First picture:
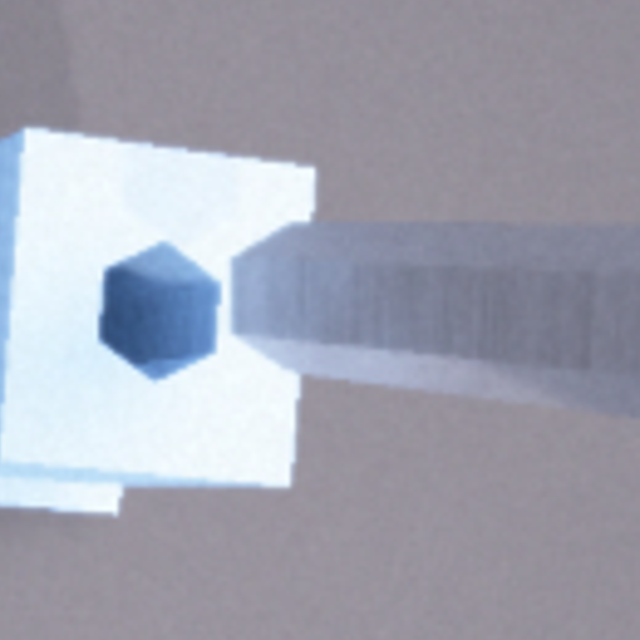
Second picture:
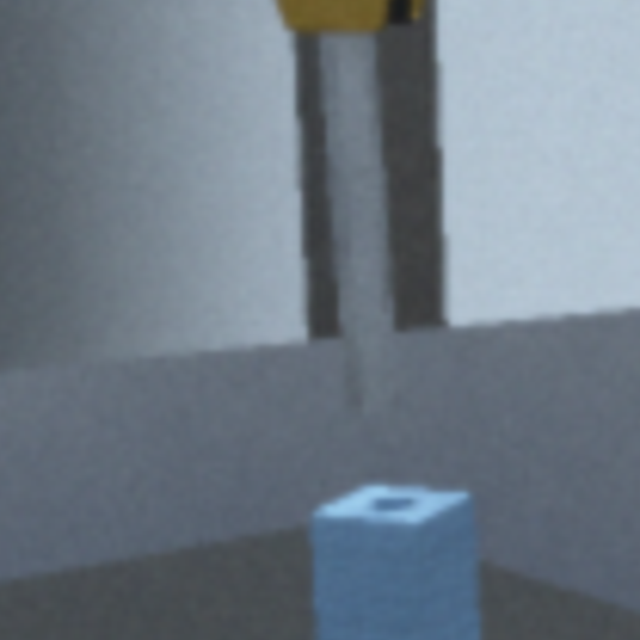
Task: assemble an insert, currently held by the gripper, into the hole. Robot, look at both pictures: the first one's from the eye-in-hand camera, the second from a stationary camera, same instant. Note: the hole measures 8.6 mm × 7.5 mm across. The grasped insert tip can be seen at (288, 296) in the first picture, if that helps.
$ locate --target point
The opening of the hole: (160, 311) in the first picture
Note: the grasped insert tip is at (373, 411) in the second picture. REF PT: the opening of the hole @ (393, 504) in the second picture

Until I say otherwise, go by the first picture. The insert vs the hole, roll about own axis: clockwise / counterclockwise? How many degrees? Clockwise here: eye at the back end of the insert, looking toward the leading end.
counterclockwise, 5°

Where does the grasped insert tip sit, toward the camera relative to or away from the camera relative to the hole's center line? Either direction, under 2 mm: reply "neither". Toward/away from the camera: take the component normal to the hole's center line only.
away

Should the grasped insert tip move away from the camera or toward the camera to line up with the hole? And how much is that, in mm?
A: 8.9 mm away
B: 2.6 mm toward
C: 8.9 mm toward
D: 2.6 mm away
B

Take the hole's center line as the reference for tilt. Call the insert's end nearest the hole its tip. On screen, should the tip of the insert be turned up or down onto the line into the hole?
down

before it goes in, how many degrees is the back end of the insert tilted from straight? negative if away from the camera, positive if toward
-3°

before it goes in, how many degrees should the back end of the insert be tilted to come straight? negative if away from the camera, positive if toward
+3°

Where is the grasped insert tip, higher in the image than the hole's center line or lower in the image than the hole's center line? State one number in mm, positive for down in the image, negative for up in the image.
0.5
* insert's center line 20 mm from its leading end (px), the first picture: (466, 309)
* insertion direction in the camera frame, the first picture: [-0.37, -0.02, 0.93]
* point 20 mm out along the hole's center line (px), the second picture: (388, 375)
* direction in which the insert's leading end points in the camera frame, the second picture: [0.08, 0.99, 0.14]
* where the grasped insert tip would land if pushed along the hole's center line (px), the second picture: (377, 503)
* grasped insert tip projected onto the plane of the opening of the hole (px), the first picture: (202, 312)
